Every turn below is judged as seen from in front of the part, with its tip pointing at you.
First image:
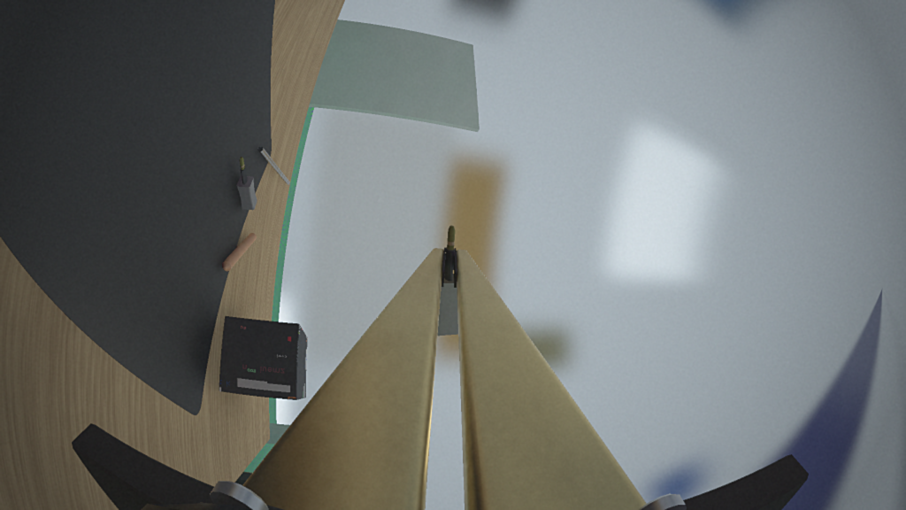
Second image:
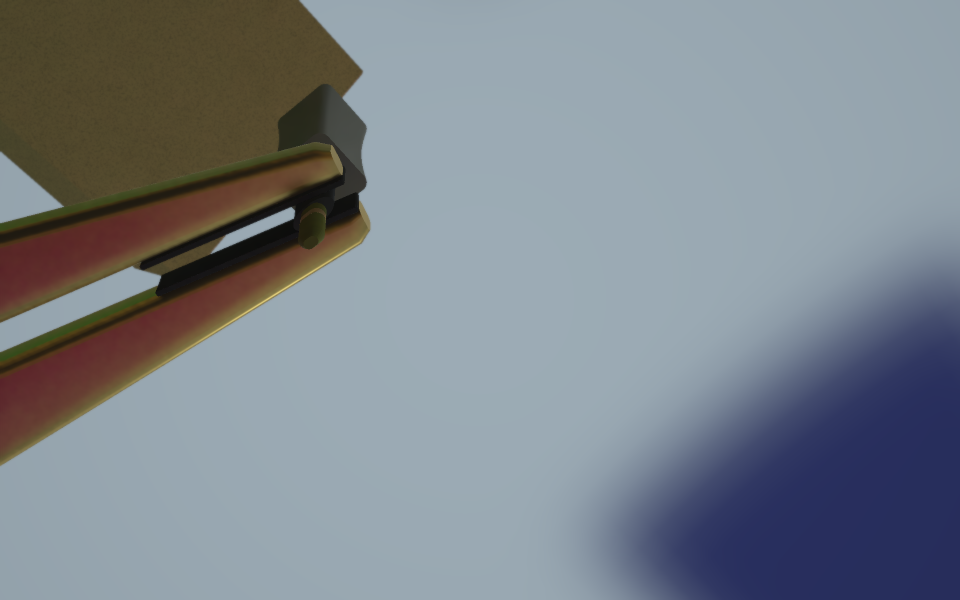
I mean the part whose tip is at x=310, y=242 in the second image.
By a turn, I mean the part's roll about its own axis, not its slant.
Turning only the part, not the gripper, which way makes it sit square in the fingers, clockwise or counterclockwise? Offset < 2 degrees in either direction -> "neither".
Clockwise
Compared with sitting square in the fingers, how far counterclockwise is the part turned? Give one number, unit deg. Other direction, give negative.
16
